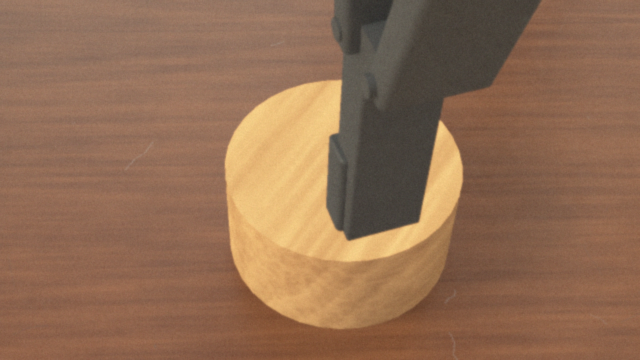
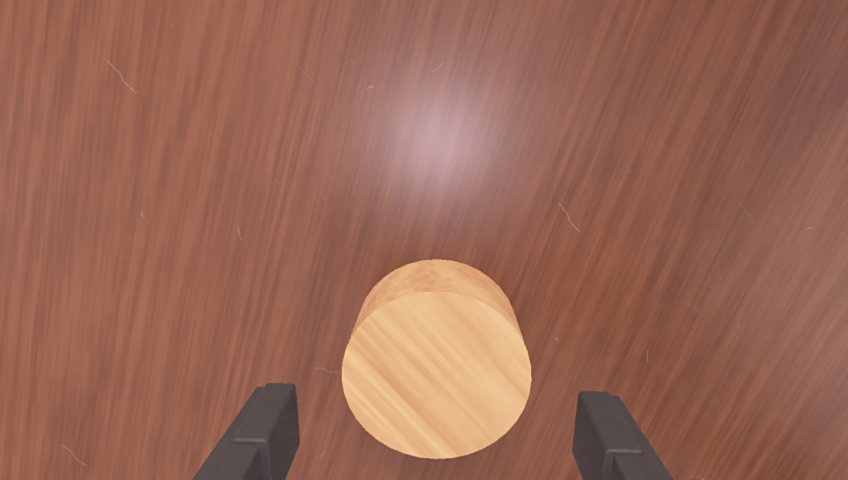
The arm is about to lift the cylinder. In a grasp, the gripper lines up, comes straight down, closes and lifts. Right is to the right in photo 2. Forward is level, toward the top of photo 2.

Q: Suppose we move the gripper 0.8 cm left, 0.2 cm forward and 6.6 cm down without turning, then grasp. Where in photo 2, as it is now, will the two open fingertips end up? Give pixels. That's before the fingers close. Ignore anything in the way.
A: (322, 311) and (513, 315)

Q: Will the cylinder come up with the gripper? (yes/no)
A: no

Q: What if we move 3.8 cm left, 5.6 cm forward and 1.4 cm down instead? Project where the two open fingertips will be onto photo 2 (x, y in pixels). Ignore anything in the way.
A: (165, 210) and (442, 214)

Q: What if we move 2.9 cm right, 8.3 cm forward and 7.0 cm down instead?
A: (412, 107) and (625, 109)
